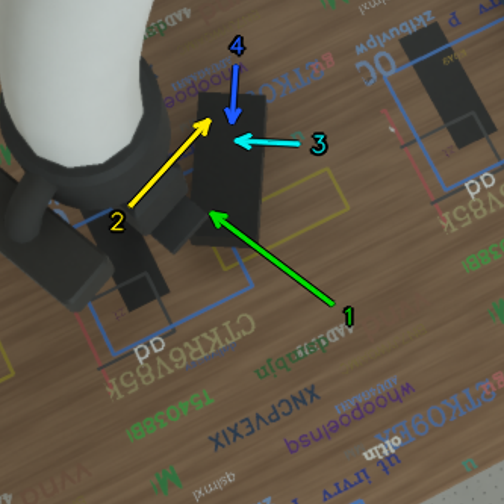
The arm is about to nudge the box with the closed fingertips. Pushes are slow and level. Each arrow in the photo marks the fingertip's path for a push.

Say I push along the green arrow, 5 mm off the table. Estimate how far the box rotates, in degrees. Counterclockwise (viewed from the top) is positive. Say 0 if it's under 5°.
-38
